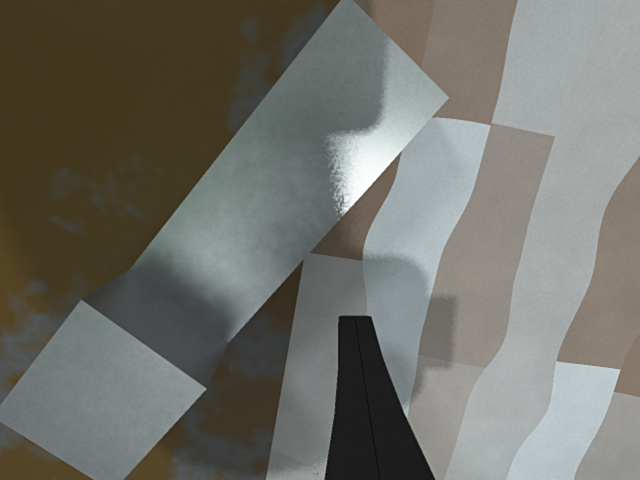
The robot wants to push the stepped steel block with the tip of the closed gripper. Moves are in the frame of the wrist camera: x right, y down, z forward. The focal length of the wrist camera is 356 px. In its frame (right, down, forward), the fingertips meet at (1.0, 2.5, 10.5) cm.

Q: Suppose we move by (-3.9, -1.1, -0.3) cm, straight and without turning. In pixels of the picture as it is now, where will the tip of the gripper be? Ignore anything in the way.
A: (219, 291)

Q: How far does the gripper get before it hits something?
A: About 2.1 cm

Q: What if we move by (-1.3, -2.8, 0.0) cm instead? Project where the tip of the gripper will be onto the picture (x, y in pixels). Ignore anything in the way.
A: (308, 232)
